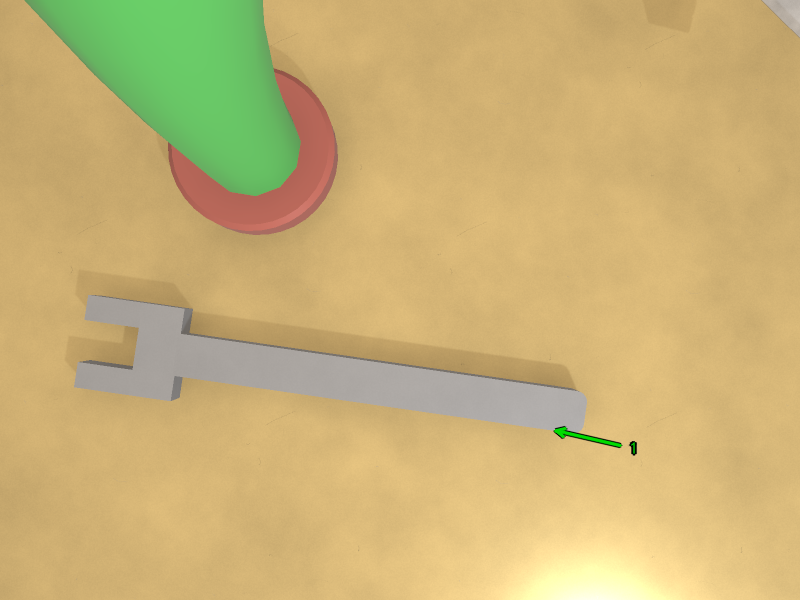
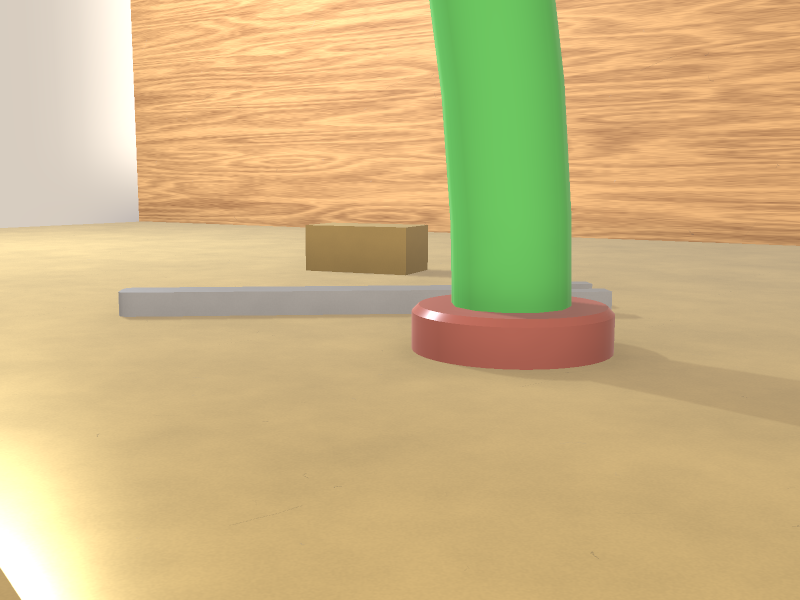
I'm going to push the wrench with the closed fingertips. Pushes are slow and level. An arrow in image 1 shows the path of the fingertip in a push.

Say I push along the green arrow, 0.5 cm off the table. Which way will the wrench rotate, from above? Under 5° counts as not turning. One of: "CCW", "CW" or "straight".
straight
